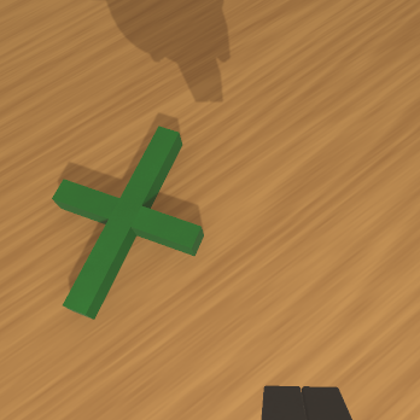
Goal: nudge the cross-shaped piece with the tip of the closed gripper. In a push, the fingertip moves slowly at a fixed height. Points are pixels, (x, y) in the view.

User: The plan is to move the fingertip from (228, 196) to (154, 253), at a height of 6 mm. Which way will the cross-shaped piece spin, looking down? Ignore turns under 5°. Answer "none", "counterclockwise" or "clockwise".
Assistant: clockwise
